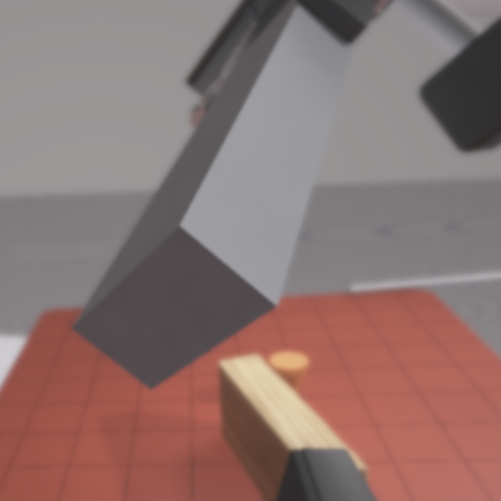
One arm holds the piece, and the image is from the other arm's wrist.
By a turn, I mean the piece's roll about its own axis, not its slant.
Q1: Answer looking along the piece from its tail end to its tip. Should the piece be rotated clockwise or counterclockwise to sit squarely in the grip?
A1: clockwise
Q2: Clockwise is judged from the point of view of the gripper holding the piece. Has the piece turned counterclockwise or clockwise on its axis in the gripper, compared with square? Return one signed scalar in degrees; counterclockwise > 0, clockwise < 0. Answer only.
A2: +4
